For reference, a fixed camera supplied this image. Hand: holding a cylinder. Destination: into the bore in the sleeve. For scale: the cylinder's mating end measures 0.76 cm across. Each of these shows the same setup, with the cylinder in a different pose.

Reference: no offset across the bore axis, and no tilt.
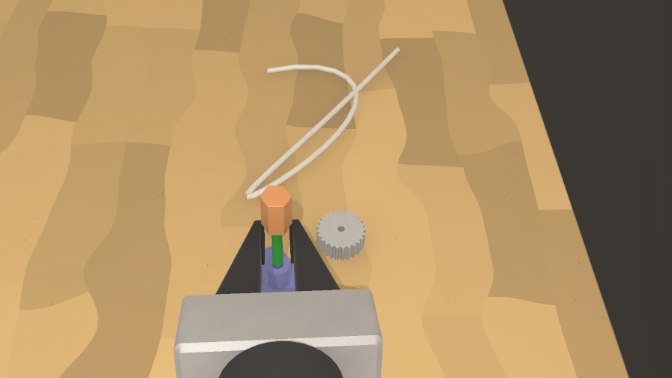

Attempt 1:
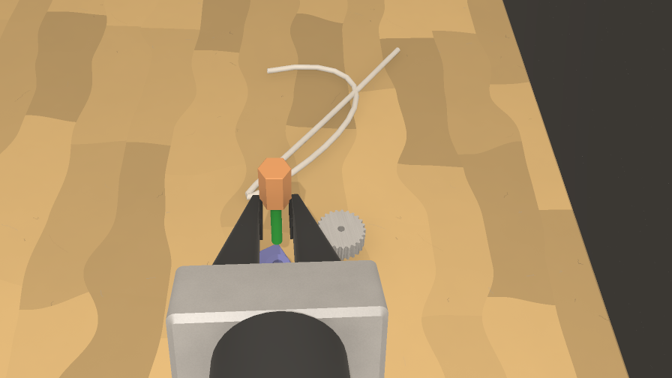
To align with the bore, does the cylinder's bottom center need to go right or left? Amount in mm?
right, 0.1 mm
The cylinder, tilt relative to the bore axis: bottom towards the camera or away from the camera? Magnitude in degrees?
0°
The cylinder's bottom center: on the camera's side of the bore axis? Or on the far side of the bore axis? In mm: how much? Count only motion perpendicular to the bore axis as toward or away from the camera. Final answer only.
0.0 mm
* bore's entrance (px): [277, 264]
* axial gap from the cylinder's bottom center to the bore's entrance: 29.1 mm

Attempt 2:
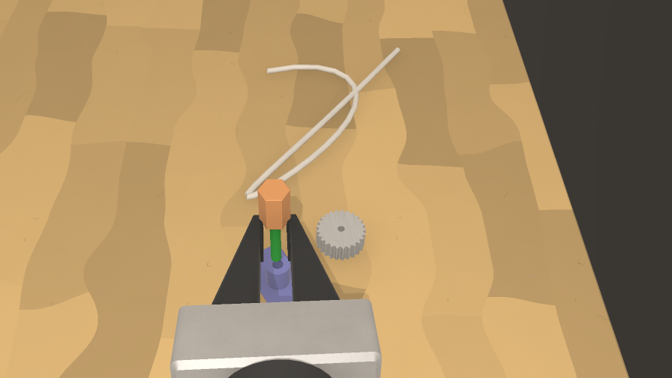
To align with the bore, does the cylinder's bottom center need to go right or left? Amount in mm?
right, 1.0 mm
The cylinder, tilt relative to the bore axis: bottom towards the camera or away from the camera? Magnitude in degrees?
0°
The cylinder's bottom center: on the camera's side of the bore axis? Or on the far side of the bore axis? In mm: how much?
camera's side, 1.7 mm
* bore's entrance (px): [277, 264]
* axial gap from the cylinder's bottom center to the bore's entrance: 11.1 mm

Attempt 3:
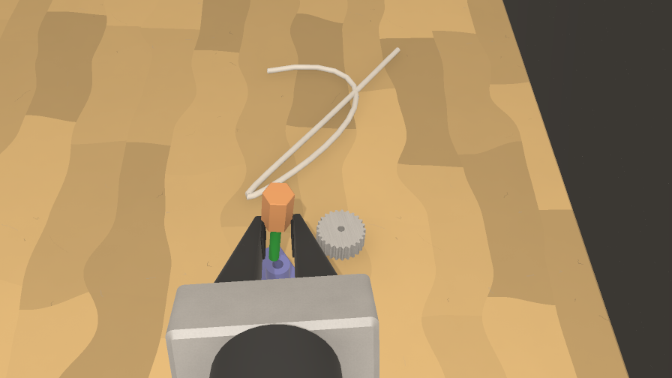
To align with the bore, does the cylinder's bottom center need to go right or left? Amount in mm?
right, 2.7 mm
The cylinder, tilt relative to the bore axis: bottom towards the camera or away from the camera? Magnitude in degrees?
away, 3°
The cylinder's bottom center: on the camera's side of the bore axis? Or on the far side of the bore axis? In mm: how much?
far side, 0.8 mm
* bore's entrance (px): [277, 264]
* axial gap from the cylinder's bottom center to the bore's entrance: 8.1 mm
